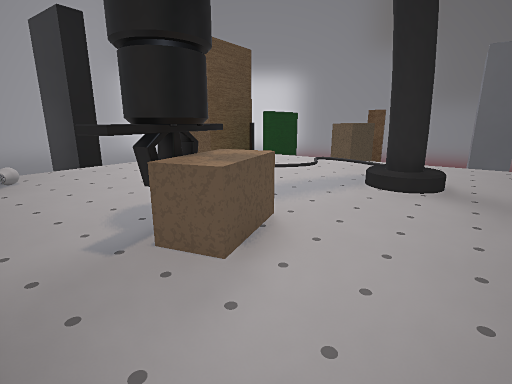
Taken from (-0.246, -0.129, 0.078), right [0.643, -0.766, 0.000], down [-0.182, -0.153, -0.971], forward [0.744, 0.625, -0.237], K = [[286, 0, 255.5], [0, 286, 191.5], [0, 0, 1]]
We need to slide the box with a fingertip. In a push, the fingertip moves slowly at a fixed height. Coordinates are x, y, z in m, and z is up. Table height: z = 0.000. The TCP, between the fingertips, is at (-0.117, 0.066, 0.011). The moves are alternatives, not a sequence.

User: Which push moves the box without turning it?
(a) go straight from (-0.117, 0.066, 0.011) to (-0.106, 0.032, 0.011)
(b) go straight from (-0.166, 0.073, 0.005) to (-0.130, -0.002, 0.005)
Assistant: (a)

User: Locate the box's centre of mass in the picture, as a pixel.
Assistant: (222, 192)

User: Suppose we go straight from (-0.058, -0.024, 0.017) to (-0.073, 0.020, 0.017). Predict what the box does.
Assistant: It slides, and turns counterclockwise by about 10° (seen from above).

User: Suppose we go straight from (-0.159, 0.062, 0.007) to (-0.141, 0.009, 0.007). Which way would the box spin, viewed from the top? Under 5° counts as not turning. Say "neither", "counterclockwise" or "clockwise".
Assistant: counterclockwise
